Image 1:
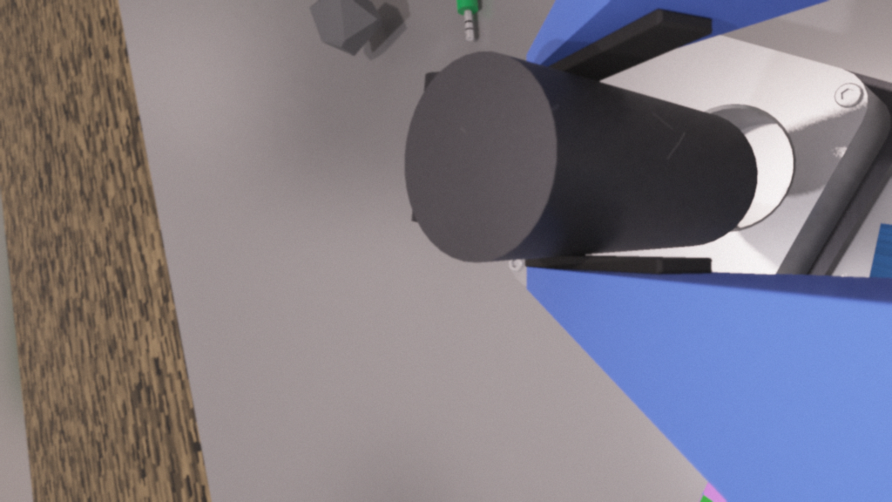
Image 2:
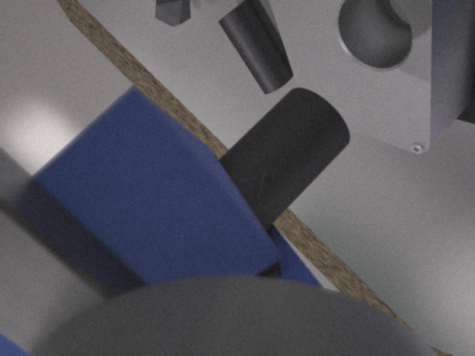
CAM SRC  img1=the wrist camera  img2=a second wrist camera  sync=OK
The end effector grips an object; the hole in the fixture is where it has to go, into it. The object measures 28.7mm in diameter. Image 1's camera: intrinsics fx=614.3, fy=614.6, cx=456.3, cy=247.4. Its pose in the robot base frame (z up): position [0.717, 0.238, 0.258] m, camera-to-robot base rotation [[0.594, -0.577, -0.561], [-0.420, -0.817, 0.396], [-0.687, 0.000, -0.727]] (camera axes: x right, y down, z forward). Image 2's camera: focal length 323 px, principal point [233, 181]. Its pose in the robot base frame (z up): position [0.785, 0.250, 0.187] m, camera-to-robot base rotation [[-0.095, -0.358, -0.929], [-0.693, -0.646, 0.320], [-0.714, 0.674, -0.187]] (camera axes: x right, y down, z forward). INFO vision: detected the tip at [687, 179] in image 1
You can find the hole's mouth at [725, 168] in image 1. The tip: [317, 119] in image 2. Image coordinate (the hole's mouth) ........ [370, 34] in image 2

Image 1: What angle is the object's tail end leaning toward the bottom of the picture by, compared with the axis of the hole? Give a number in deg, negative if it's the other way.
2
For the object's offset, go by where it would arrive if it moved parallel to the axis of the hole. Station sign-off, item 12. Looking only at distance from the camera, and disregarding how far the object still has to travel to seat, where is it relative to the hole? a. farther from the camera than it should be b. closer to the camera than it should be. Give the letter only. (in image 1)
b
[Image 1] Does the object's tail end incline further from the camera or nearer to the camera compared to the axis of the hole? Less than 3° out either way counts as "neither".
neither
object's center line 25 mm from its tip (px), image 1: [628, 174]
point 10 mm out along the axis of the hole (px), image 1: [711, 165]
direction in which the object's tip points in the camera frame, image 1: [0.71, -0.03, 0.70]
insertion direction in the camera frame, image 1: [0.69, 0.00, 0.73]
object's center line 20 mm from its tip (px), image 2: [279, 157]
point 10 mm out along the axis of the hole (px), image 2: [354, 48]
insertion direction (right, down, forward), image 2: [0.71, -0.67, 0.19]
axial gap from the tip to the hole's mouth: 4.71 cm
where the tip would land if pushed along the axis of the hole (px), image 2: [397, 42]
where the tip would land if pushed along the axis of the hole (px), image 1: [759, 193]
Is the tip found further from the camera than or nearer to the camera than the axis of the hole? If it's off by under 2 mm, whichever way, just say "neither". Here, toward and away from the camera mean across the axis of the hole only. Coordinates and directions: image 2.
nearer
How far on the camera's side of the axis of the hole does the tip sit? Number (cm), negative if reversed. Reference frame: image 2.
0.67
